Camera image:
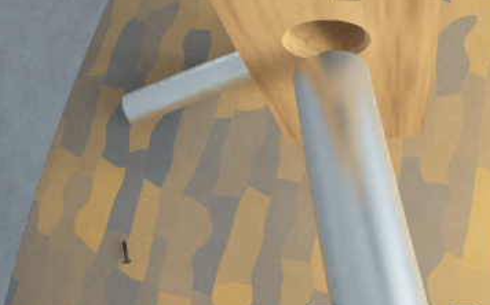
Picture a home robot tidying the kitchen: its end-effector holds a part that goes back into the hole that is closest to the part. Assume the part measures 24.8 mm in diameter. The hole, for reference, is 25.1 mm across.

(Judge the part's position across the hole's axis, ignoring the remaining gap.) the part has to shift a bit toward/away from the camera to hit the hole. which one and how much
toward, 10 mm
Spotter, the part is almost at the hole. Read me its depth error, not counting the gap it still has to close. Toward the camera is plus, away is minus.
-10 mm
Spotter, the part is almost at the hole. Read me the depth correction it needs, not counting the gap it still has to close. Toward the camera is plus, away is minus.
+10 mm
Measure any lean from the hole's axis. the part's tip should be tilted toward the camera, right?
yes
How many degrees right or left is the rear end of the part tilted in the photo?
8° right.
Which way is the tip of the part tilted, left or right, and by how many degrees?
Left, 8 degrees
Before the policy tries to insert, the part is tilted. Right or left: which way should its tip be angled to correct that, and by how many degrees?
Right, 8 degrees
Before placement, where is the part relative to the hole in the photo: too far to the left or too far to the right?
It's too far to the right.
